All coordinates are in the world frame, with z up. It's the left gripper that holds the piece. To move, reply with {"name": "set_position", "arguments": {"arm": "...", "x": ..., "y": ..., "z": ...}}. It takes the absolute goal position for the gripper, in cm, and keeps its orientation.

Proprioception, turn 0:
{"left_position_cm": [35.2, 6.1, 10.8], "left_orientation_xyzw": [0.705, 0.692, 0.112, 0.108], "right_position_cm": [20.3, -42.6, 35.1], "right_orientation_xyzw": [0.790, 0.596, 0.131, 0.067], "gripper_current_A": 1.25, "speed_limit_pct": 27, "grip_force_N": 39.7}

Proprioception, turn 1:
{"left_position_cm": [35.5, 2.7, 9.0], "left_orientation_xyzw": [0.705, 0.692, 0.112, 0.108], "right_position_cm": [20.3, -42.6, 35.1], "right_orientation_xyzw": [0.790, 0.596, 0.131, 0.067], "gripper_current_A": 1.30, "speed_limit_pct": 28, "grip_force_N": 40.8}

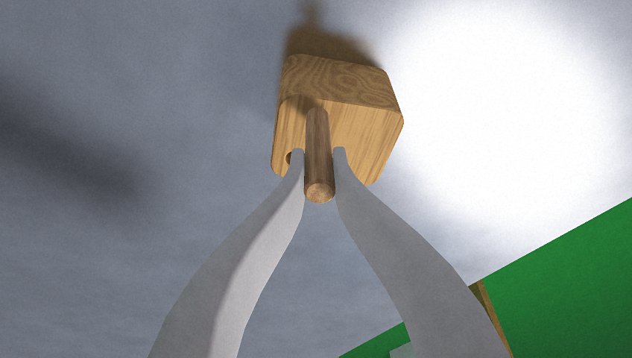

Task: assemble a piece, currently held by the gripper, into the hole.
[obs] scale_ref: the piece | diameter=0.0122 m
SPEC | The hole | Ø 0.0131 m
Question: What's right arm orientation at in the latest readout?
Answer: [0.790, 0.596, 0.131, 0.067]

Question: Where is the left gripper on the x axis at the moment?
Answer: 35.5
